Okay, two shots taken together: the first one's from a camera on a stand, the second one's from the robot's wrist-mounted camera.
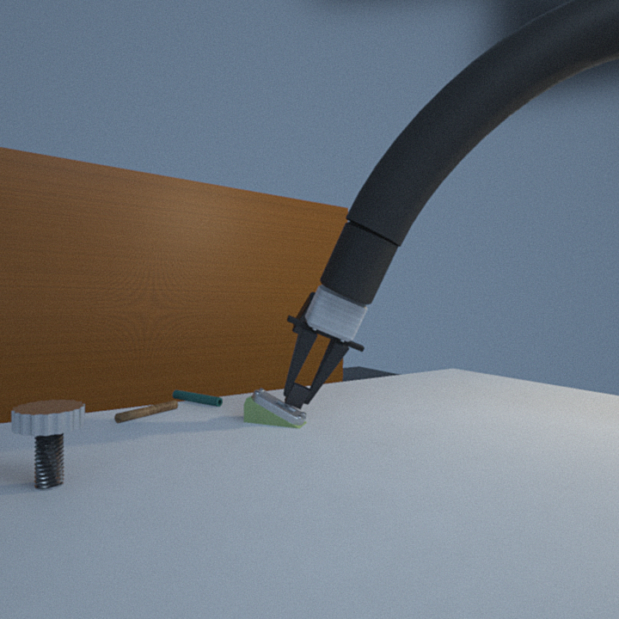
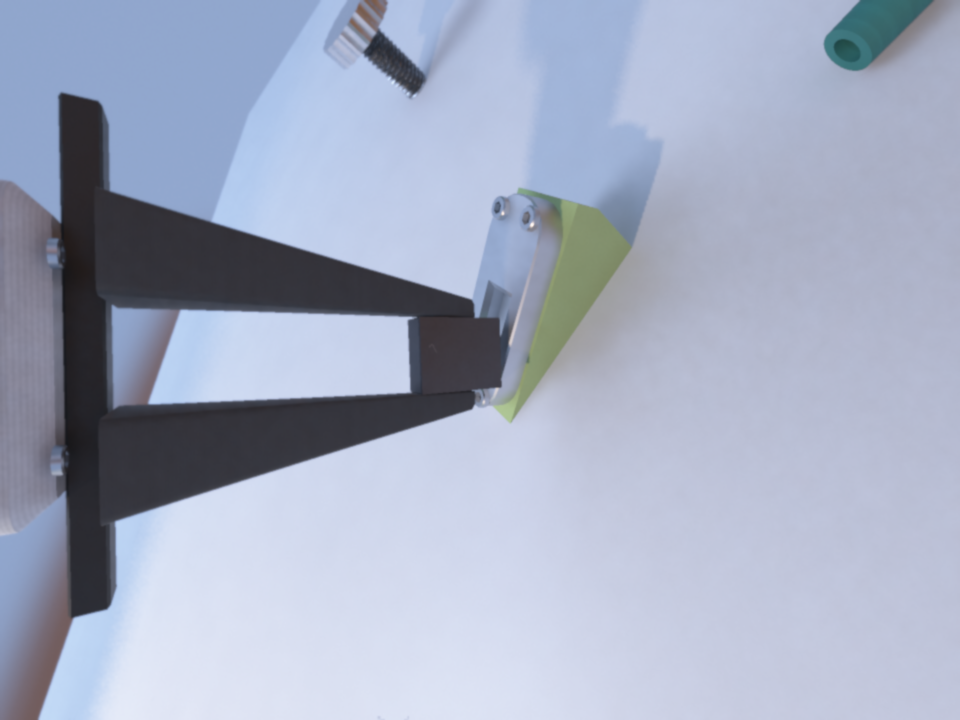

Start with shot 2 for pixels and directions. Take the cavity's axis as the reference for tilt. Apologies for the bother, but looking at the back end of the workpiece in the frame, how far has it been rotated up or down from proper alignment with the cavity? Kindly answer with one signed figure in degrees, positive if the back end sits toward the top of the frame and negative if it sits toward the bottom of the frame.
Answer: -2°
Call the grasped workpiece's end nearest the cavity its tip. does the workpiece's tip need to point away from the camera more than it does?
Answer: yes
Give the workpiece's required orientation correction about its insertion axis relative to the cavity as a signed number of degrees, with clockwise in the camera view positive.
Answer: 26°
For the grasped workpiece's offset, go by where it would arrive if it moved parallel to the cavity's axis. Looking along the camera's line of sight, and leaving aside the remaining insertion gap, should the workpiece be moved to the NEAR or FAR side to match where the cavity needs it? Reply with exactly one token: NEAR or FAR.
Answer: FAR
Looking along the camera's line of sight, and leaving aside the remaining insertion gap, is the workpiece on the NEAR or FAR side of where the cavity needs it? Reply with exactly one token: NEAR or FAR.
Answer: NEAR
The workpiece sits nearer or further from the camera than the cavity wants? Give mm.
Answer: Nearer, 6.4 mm.
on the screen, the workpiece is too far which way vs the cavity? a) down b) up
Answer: a
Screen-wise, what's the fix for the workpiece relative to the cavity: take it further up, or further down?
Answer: Take it further up on the screen.
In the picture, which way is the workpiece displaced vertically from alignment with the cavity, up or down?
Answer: Down
